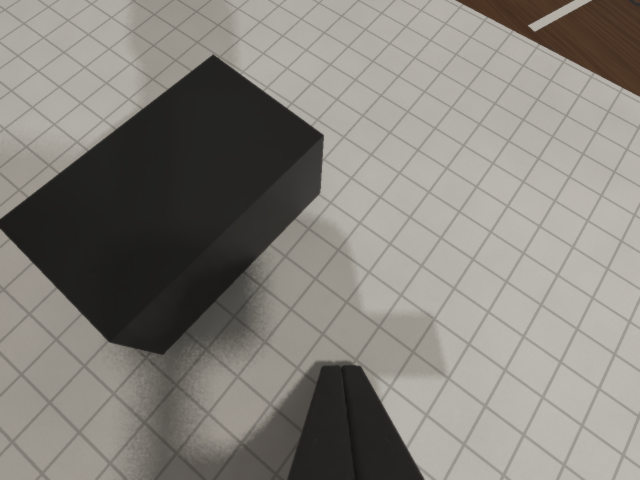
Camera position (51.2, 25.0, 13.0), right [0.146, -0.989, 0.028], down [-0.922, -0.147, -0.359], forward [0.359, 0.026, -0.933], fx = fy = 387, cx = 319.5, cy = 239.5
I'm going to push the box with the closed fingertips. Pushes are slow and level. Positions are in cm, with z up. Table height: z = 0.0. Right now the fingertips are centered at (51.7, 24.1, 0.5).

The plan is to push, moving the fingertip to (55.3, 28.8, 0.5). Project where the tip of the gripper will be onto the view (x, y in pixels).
(220, 243)

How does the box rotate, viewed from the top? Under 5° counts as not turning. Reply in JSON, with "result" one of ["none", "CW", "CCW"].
{"result": "none"}
